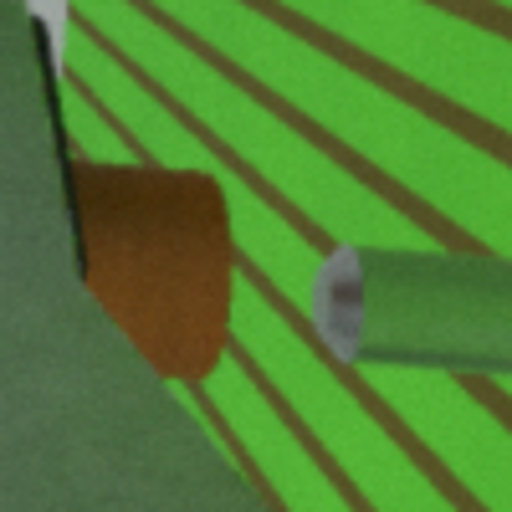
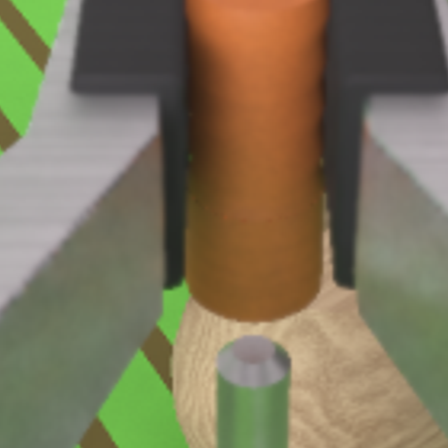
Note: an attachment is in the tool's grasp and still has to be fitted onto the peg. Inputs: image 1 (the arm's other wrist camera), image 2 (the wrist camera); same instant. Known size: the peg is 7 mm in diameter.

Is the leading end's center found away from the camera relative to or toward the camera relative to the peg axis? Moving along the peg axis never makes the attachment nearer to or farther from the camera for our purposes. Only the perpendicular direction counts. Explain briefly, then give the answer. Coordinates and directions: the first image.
The first image: leading end at (208, 275), peg at (321, 301)
The second image: leading end at (254, 280), peg at (253, 348)
Let g be the gap along the axis, d the offset away from the first image's camera, and s the offset downward in the first image
s ≈ -0.9 mm
In the first image it looks 6.8 mm out along the axis: 0.96 g + 0.29 d = 6.8
In the second image it looks 0.0 mm across the axis (right is positive): -0.68 d - 0.73 s = 0.0
Solving: g = 6.8 mm, d = 1.0 mm
=> away

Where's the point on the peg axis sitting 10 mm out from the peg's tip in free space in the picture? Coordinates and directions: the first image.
(160, 287)

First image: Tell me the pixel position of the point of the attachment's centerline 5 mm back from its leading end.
(128, 268)

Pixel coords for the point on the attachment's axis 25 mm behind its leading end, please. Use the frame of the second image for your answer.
(257, 43)

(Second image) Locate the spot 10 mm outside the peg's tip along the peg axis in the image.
(254, 262)

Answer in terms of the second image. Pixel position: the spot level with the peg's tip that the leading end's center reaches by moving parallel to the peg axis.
(253, 338)

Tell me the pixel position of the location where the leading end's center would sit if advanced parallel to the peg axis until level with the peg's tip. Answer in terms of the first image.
(316, 284)

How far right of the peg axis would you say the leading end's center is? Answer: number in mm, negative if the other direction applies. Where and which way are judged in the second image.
0.0
